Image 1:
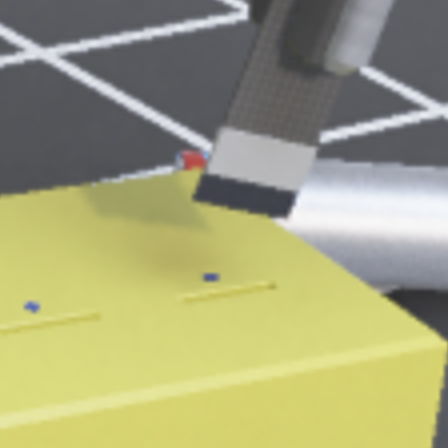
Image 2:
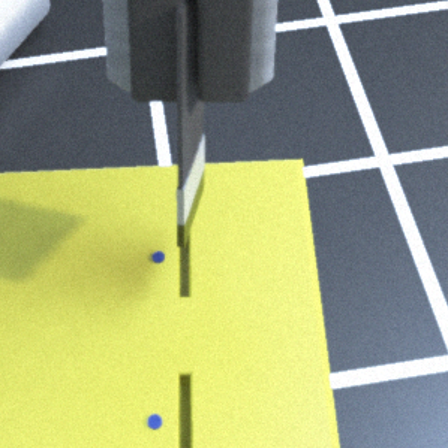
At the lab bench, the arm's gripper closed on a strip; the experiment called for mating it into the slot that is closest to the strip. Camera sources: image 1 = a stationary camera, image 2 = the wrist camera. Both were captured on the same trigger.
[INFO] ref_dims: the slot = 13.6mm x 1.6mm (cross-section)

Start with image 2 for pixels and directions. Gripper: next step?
Swing the strip's back end 4.7° left and 13.1° towards the camera, pivoting on its bottom. Roll it 12.5° counterclockwise, as seen from its back end. Move the strip 2 mm left and 1 mm away from the camera. Then guide it straight in.
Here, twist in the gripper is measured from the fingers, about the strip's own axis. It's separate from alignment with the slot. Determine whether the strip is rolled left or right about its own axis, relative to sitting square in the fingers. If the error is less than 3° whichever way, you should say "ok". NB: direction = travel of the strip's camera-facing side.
Left
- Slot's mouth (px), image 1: [228, 291]
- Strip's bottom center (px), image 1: [240, 210]
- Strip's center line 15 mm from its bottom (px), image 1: [284, 99]
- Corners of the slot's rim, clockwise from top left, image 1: [178, 297], [270, 281], [277, 286], [185, 302]
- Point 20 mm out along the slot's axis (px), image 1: [249, 143]
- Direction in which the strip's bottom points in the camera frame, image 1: [-0.36, 0.89, 0.27]
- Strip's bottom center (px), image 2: [191, 216]
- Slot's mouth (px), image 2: [184, 256]
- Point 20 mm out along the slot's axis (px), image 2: [174, 175]
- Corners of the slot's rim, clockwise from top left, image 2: [178, 220], [189, 220], [189, 295], [178, 296]
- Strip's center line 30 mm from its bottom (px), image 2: [191, 32]
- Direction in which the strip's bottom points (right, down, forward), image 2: [0.00, 0.86, 0.52]
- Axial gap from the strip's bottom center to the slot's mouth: 12 mm
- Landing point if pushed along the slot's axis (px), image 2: [195, 263]
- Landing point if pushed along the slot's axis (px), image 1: [227, 299]
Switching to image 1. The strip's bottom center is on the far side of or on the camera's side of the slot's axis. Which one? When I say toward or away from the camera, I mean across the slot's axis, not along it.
Camera's side
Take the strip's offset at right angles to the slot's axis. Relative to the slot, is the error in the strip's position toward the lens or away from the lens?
Toward the lens
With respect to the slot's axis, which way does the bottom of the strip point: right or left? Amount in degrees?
Left, 12.9°
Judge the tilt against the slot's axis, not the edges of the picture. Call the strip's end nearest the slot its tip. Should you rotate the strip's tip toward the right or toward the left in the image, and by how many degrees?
Toward the right, 12.9°
